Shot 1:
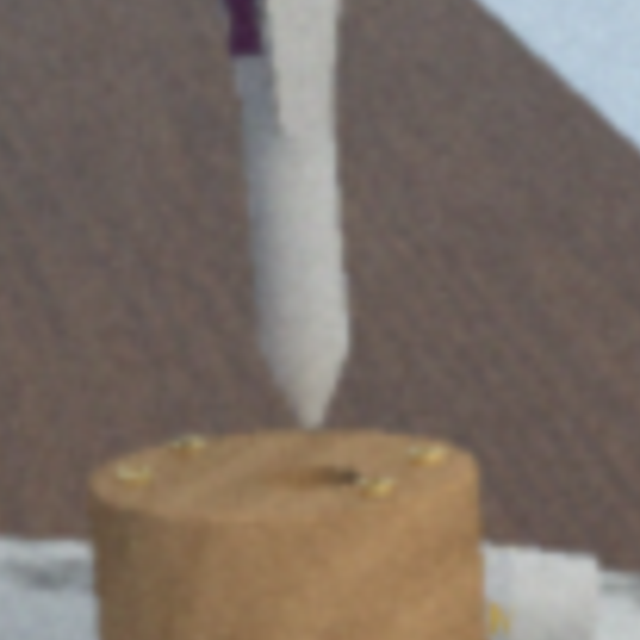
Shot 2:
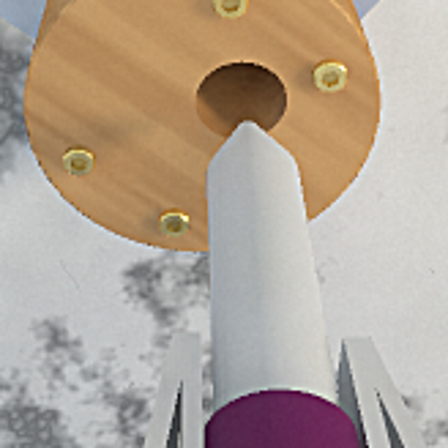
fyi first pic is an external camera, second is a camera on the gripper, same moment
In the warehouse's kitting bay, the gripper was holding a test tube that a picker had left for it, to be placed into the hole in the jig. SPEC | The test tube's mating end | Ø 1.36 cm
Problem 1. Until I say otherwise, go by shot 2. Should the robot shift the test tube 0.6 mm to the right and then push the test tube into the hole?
No. That move goes the wrong way. Move the test tube 0.6 mm to the left. Then push it straight in.
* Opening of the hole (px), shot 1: (312, 478)
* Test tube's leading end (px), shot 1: (309, 425)
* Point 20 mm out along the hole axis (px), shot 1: (303, 350)
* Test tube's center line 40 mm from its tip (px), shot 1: (290, 168)
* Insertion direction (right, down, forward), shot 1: [0.08, 0.99, 0.06]
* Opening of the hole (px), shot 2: (240, 101)
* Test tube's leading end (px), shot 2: (247, 130)
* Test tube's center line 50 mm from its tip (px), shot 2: (272, 379)
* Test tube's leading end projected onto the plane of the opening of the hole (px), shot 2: (244, 101)
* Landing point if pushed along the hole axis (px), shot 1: (313, 479)
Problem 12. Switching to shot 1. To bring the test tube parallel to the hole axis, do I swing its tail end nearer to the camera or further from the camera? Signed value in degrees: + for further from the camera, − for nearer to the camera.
0
